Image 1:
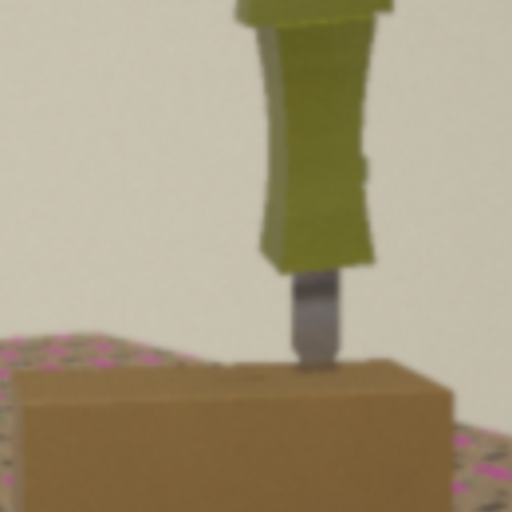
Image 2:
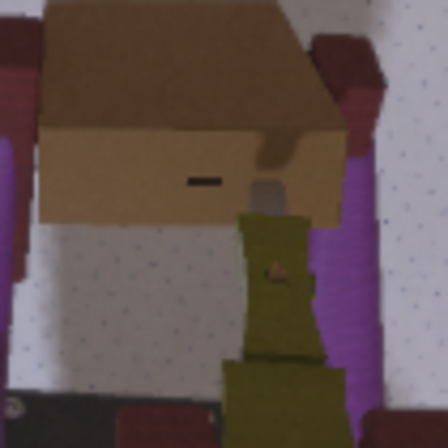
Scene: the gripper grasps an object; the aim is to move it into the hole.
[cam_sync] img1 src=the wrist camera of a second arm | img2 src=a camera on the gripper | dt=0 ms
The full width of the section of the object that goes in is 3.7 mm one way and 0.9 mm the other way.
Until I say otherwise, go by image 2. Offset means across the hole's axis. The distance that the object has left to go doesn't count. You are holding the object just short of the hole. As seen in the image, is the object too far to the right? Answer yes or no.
Yes
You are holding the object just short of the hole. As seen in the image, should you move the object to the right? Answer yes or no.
No
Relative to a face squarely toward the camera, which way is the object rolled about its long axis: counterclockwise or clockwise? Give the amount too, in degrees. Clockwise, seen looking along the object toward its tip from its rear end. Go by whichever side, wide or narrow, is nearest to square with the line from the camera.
Can't tell exactly from this view: probably between 22° clockwise and 11° counterclockwise. A closer look or another angle would help.
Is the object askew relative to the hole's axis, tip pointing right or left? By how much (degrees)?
right, 9°
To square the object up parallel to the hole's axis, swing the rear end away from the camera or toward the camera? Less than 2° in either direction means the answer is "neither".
toward
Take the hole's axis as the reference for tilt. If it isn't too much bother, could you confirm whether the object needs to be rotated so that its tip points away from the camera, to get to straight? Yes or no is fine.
Yes
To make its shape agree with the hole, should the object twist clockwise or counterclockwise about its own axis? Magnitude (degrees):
Unclear from this view: somewhere between 20° clockwise and 13° counterclockwise. A closer look or another angle would help.
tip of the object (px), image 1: [316, 362]
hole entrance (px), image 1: [240, 378]
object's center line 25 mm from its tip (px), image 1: [313, 52]
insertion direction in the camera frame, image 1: [0.02, 1.00, 0.06]
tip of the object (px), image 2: [266, 181]
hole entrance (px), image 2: [204, 181]
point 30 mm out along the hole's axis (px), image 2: [243, 332]
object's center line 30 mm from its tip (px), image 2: [283, 398]
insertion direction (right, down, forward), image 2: [0.03, -0.34, 0.94]
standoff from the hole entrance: 1 mm
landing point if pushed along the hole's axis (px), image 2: [265, 177]
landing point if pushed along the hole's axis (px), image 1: [316, 374]
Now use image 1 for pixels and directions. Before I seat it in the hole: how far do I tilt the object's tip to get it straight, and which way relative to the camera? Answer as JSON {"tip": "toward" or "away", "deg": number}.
{"tip": "toward", "deg": 14}
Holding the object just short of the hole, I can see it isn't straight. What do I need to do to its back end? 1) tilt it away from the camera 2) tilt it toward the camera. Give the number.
1
